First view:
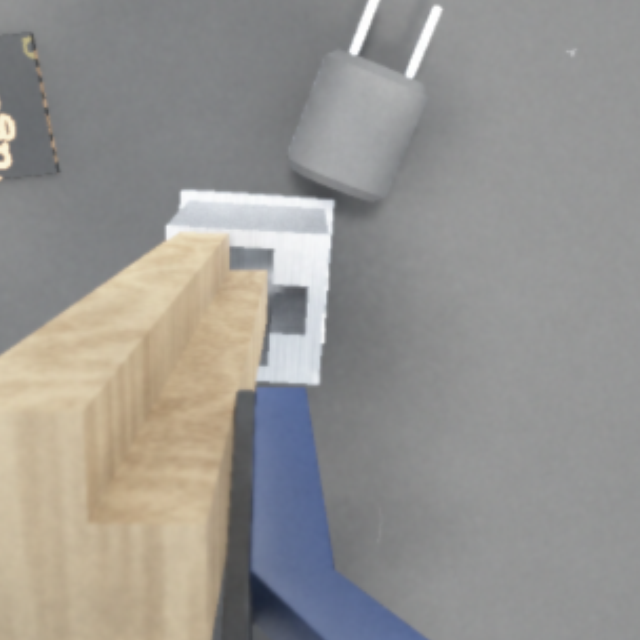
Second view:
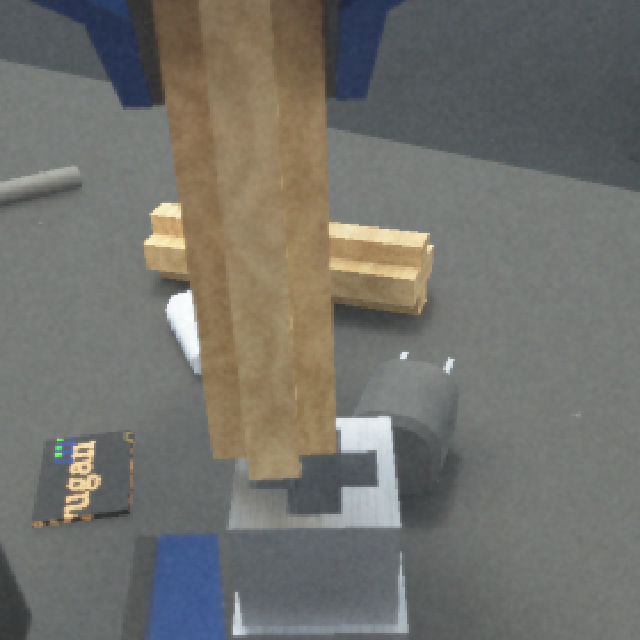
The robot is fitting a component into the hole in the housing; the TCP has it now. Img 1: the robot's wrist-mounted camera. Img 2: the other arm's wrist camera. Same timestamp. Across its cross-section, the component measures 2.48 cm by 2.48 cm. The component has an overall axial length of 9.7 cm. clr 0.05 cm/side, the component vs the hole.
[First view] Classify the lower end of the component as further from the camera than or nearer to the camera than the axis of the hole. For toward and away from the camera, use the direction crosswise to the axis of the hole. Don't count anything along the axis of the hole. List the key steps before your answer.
The first view: tip at (204, 294), hole at (245, 307)
The second view: tip at (275, 442), hole at (314, 469)
Let g be the gap along the axis, d the offset away from the first view's camera, and s the offset to the right in the first view
s ≈ -8.6 mm
In the first view it looks -0.8 mm out along the axis: 0.33 g + 0.94 d + 0.08 s = -0.8
In the second view it looks 6.0 mm out along the axis: 0.74 g - 0.64 d - 0.21 s = 6.0
Solving: g = 4.3 mm, d = -1.6 mm
So: nearer
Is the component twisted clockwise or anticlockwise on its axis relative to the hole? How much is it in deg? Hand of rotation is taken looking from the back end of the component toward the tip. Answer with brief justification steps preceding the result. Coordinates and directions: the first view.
Across its tip, its midline runs from (142, 293) to (266, 294)
Matched to the hole, that would run from (142, 290) to (266, 297)
So it's rolled about 3° anticlockwise
So: 3 deg anticlockwise
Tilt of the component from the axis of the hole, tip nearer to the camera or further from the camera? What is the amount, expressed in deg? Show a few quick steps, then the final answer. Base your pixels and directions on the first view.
If it were straight, the component would be seen about 19° from end-on
It's seen about 14° from end-on
Its back end leans 19 - 14 = 5° nearer to the camera, so its tip points further from the camera
So: 5 deg further
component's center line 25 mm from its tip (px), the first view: (185, 324)
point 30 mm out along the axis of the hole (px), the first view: (231, 365)
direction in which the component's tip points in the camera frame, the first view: [-0.01, -0.18, 0.98]
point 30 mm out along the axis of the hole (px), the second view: (307, 346)
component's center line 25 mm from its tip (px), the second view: (266, 332)
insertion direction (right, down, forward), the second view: [0.06, 0.79, 0.62]
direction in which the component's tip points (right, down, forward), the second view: [0.05, 0.85, 0.53]
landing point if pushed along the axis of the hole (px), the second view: (276, 458)
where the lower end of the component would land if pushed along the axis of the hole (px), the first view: (207, 287)
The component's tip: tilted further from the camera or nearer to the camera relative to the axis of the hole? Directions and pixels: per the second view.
nearer
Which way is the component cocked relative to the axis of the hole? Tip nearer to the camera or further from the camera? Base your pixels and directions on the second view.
nearer
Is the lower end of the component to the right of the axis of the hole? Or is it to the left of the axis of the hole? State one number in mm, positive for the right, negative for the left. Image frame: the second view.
-7.6
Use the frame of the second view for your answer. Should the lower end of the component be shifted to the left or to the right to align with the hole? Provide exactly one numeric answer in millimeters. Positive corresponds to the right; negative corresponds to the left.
7.6
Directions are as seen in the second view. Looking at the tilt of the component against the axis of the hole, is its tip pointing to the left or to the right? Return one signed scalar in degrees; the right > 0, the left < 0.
0
